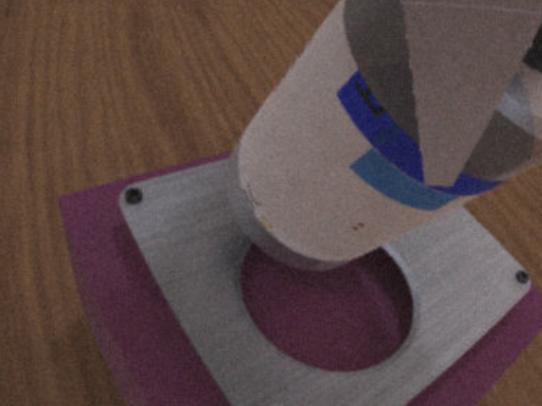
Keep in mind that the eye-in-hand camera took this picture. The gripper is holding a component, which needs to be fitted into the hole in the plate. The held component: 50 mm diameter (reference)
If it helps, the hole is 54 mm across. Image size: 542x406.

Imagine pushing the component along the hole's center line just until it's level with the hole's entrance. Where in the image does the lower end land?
(293, 218)
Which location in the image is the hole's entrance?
(332, 285)
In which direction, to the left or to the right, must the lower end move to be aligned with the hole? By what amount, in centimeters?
1.96 cm right
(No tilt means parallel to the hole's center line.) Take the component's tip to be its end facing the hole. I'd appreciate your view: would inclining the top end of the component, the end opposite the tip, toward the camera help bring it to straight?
No
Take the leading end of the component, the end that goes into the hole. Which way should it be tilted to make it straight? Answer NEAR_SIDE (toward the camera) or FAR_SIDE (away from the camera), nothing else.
NEAR_SIDE
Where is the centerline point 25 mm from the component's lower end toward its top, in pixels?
(345, 155)
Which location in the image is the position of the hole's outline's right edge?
(413, 321)
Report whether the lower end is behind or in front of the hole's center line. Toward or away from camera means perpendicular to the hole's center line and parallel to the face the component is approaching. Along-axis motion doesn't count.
behind
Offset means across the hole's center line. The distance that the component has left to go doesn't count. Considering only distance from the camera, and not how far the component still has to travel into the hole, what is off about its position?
It is too far from the camera
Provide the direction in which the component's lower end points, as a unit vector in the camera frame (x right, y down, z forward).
[-0.53, 0.39, 0.75]
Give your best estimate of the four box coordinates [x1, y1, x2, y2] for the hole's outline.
[241, 216, 414, 370]
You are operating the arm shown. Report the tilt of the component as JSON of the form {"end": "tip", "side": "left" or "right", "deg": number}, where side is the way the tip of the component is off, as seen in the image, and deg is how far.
{"end": "tip", "side": "left", "deg": 17}
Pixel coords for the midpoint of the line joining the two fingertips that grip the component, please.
(432, 98)
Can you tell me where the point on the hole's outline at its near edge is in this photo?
(302, 361)
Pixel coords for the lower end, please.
(303, 191)
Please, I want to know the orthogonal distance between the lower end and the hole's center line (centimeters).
2.68
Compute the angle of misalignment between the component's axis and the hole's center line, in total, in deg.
22
